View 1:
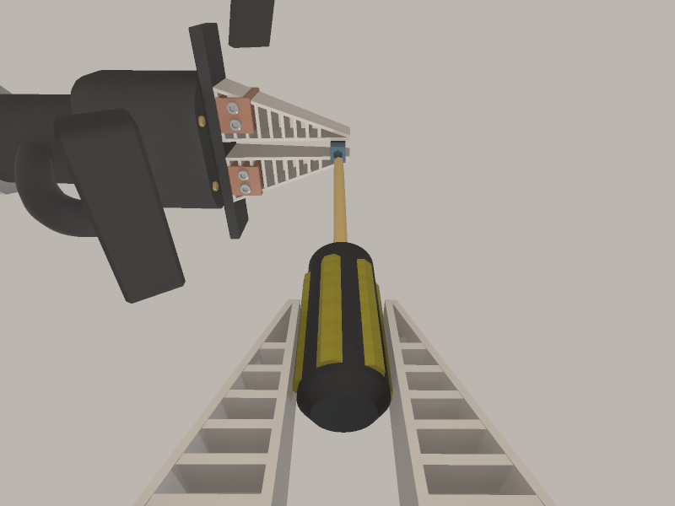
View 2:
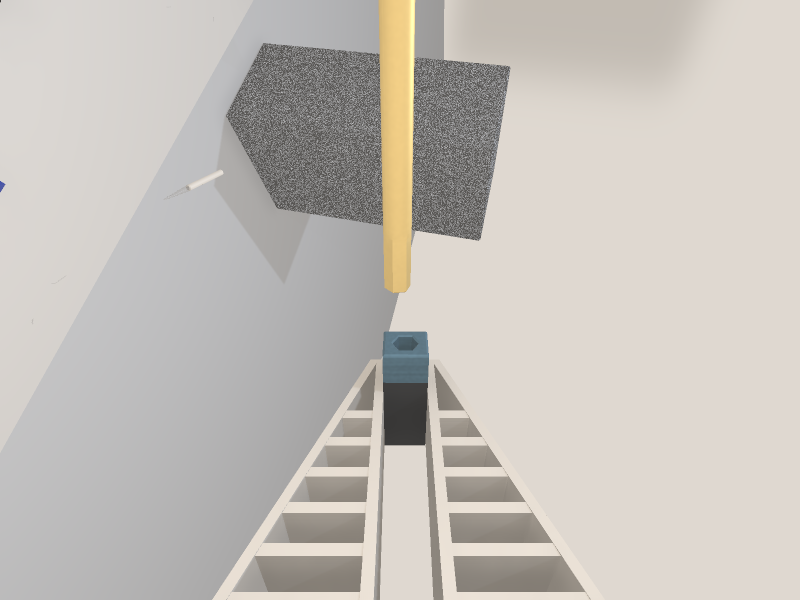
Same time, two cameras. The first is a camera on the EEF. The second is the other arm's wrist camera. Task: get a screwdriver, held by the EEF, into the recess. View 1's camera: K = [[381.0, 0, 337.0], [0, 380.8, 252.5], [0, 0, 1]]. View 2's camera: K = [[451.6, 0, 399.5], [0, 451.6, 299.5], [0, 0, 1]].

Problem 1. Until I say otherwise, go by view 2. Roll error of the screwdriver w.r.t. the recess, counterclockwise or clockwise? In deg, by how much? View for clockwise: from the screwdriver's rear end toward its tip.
10.6° counterclockwise
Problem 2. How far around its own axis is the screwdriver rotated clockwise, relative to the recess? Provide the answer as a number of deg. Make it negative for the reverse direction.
-10.6
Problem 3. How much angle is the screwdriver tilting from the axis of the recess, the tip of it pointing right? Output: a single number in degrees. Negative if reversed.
0.0
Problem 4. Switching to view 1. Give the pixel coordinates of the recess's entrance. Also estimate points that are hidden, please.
(337, 155)
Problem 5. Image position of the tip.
(338, 161)
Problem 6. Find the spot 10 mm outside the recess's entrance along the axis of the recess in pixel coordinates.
(337, 162)
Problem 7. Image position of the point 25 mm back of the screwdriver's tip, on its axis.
(339, 183)
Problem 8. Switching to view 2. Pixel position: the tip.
(397, 287)
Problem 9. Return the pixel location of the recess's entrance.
(405, 342)
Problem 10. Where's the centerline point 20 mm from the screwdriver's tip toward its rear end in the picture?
(397, 172)
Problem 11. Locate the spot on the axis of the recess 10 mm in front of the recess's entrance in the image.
(405, 296)
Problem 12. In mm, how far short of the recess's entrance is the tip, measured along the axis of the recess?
11.6 mm
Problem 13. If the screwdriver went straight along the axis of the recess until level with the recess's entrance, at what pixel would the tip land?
(397, 341)
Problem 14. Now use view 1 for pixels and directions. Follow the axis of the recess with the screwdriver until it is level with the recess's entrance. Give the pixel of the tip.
(338, 152)
